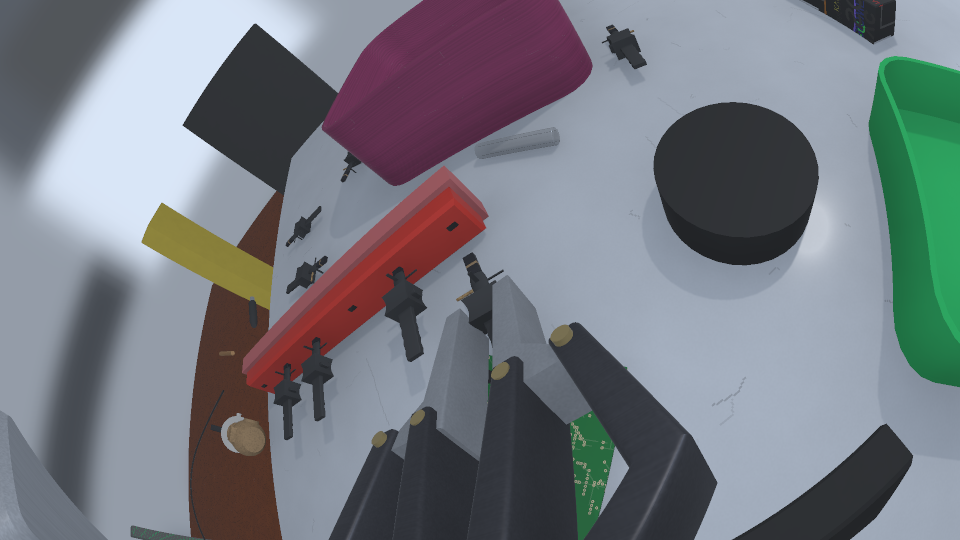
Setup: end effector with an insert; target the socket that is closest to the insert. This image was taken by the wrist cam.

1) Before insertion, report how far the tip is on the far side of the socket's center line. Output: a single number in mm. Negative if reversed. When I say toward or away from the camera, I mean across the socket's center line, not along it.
2.7
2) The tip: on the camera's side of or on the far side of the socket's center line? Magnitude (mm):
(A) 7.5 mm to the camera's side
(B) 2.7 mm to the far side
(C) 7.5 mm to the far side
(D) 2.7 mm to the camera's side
B
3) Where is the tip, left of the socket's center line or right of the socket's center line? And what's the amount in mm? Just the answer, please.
right, 1.9 mm
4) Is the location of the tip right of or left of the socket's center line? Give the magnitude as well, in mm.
right, 1.9 mm
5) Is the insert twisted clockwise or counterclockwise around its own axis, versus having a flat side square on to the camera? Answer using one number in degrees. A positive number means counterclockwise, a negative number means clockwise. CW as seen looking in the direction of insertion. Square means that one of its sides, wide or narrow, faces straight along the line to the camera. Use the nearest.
14
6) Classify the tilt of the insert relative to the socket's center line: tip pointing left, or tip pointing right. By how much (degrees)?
0 deg
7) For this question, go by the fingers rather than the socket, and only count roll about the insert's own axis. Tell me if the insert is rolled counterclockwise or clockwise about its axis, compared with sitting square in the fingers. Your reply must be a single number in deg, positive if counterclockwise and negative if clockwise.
-7
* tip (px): (469, 256)
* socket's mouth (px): (452, 226)
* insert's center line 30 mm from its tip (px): (490, 311)
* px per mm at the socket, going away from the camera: 1.7
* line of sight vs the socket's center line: 41 deg
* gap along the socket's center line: 18.9 mm
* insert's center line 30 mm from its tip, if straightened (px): (490, 311)
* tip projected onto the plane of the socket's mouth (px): (458, 229)
